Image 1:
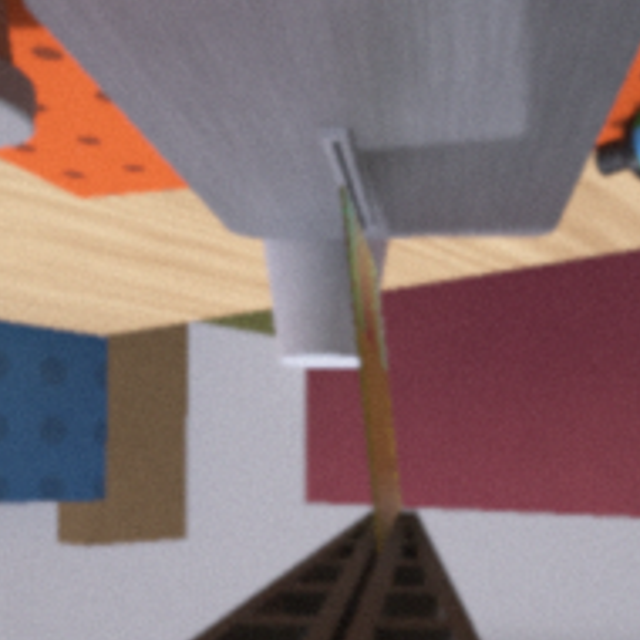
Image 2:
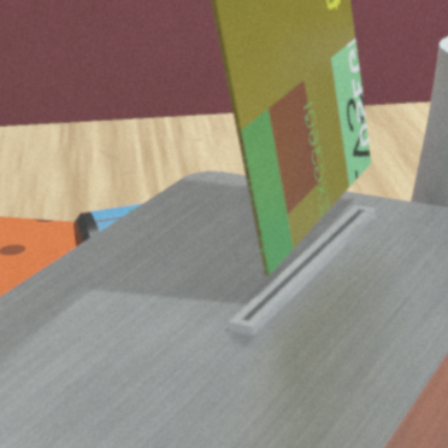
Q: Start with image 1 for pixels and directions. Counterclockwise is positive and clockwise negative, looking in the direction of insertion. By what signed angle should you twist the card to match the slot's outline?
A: -2°
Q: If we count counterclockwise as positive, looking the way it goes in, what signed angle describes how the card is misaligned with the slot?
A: 2°
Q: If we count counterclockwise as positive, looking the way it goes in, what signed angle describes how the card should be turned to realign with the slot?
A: -2°
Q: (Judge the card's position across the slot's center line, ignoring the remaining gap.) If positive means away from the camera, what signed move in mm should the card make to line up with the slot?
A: -8.8 mm
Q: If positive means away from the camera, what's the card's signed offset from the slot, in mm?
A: +8.8 mm
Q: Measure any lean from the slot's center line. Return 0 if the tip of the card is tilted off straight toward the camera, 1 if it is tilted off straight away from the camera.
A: 1
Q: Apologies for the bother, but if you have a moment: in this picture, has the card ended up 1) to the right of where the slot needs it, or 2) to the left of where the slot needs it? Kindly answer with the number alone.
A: 1
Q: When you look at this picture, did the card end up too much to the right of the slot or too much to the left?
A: right
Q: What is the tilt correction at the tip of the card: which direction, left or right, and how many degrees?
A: Right, 6°
